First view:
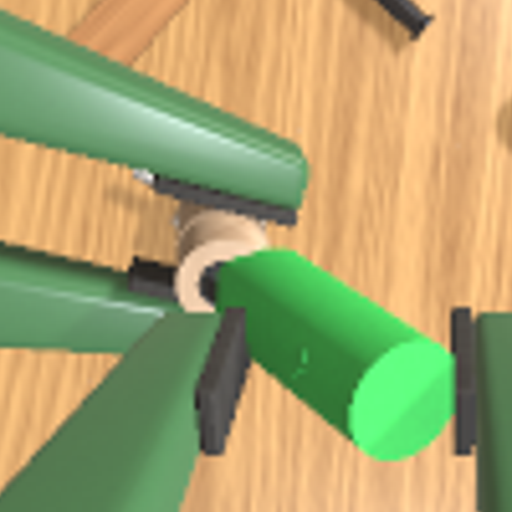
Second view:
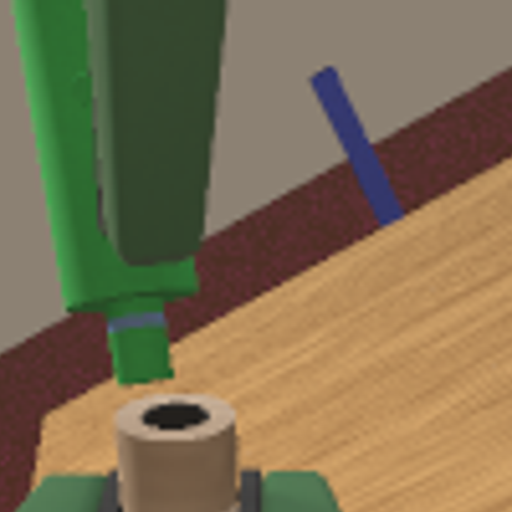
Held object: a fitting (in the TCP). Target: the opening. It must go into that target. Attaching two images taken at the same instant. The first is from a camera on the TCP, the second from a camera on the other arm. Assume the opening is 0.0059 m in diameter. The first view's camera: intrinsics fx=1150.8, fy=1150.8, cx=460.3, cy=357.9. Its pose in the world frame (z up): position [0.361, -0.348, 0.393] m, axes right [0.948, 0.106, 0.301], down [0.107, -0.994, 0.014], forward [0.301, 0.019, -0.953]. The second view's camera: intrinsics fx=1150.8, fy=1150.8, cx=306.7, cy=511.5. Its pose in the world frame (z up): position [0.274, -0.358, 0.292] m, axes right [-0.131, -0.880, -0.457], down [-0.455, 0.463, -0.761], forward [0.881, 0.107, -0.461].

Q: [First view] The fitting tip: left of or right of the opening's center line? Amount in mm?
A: Right, 1.3 mm

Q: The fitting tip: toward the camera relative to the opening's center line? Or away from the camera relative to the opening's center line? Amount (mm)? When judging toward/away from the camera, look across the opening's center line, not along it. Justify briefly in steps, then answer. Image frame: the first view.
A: The first view: leading end at (236, 277), opening at (226, 285)
The second view: leading end at (146, 382), opening at (175, 415)
Let g be the gap along the axis, d the offset away from the first view's camera, and s the offset to the right in the first view
s ≈ 1.3 mm
In the first view it looks -0.8 mm out along the axis: 0.42 g + 0.91 d - 0.01 s = -0.8
In the second view it looks 3.2 mm out along the axis: 0.92 g + 0.09 d + 0.38 s = 3.2
Solving: g = 3.2 mm, d = -2.3 mm
=> Toward, 2.3 mm

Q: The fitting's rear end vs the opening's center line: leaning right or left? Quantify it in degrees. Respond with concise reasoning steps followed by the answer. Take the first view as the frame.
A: Leading end at (236, 277)
30 mm back along its center line: (377, 380)
If it were straight, that would be at (249, 410)
The difference has a component of 131.1 px right
At about 10.6 px/mm, that's 131.1 / 10.6 = 12.4 mm
Its rear end leans asin(12.4 / 30) = 24° that way, so its leading end points left
=> Right, 24°
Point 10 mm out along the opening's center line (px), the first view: (228, 322)
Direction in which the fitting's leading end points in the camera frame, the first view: [-0.59, -0.38, 0.71]
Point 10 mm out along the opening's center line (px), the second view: (170, 313)
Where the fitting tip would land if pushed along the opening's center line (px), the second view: (148, 414)
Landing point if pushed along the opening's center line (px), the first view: (235, 266)

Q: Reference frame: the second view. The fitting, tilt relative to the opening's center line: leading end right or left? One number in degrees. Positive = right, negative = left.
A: 6
